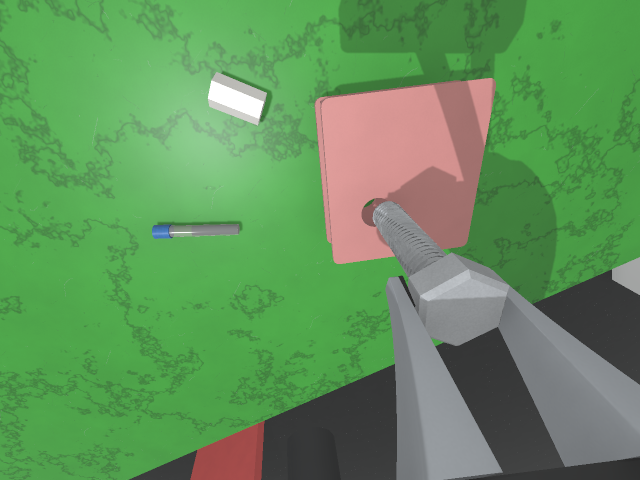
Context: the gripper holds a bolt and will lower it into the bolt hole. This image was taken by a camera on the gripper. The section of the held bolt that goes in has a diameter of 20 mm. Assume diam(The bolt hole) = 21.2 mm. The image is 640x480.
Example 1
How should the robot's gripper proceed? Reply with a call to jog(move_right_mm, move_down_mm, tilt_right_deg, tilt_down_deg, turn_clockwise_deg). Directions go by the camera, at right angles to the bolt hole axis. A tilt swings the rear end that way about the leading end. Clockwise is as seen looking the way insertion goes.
jog(-5.6, 0.1, 3, 1, 0)

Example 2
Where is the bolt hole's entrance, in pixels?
(376, 212)

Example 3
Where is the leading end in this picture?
(386, 214)

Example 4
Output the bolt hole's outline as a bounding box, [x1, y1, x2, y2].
[361, 197, 392, 226]

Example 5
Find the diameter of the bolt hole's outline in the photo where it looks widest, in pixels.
32 px

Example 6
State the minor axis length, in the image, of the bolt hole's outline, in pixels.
27 px

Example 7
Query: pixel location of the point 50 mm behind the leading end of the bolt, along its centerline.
(415, 252)

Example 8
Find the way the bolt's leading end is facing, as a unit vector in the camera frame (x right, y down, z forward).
[-0.04, -0.44, 0.90]

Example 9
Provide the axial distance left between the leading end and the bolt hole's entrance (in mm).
4.0 mm

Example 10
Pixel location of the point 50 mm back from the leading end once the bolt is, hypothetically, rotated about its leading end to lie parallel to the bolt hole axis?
(420, 253)

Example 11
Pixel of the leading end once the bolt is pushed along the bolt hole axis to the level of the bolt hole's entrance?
(384, 212)

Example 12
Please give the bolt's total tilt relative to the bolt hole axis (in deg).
3.2°
